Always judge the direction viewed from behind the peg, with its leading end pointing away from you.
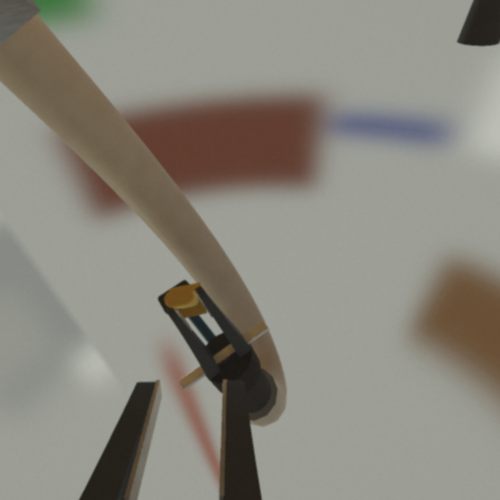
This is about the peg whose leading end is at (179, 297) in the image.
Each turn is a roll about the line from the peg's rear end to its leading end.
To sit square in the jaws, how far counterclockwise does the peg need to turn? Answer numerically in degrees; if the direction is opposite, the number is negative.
-21.7

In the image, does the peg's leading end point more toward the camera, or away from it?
Toward
